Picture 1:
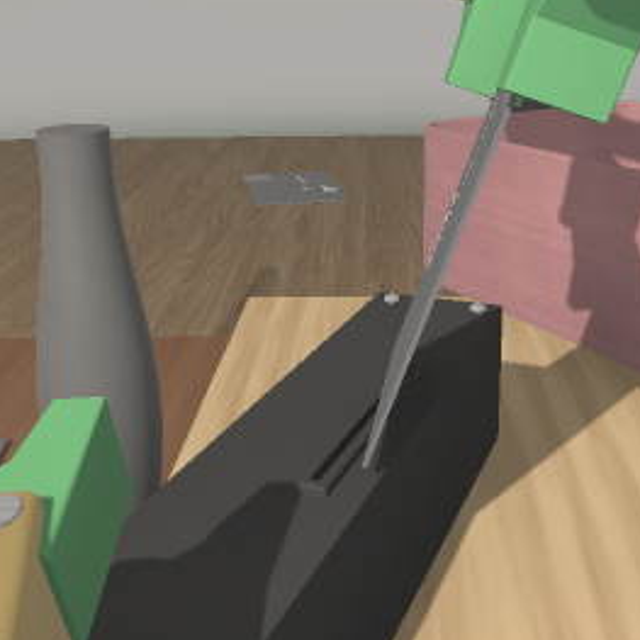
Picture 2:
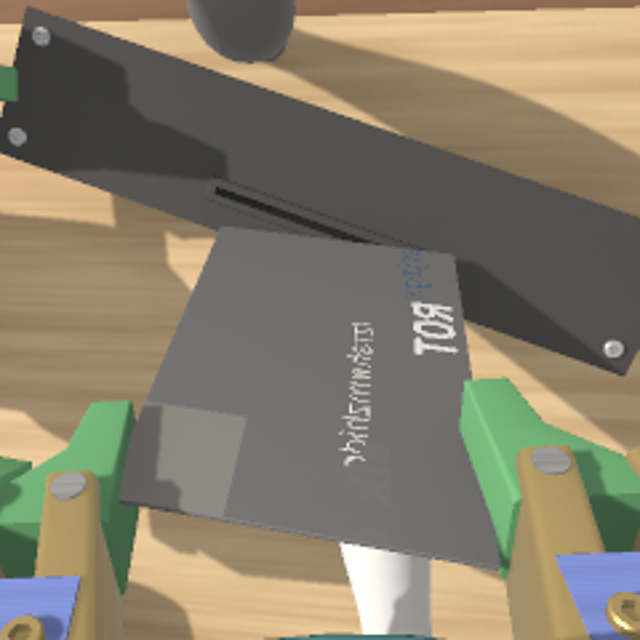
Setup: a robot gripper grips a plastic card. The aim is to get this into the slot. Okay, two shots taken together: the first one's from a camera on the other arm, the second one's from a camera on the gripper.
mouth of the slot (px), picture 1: (369, 414)
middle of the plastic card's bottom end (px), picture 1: (381, 400)
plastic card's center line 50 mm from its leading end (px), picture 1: (474, 168)
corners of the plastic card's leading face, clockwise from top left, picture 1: (393, 349), (397, 350), (367, 465), (362, 463)
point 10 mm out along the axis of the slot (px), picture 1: (368, 367)
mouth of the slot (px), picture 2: (324, 229)
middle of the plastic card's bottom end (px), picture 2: (334, 241)
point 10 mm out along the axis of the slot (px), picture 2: (324, 234)
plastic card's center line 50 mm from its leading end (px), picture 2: (316, 371)
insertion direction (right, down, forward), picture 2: [0.14, -0.24, 0.96]
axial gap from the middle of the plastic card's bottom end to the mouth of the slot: 2.0 mm
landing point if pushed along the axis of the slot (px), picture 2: (334, 240)
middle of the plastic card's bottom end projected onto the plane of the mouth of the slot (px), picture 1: (381, 409)
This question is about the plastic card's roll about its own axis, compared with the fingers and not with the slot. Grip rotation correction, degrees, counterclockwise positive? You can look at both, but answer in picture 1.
+7.9°
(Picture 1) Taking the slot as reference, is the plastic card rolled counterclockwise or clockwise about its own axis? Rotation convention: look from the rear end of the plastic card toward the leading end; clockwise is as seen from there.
counterclockwise
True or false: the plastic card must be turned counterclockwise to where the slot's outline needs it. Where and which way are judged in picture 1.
False
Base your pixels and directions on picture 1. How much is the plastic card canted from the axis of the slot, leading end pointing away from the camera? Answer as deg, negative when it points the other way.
+3.6
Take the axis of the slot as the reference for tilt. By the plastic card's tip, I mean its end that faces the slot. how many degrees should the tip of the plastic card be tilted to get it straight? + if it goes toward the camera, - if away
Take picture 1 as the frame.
+3.6°
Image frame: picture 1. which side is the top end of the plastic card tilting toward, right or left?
right
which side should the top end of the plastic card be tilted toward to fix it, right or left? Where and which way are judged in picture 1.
left
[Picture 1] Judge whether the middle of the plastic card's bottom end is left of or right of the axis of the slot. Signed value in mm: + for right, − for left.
+2.6
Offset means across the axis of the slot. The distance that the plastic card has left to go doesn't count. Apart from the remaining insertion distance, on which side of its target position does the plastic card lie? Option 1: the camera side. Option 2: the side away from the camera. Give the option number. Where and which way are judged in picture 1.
2
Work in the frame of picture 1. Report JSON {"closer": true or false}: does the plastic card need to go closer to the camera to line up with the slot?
{"closer": true}
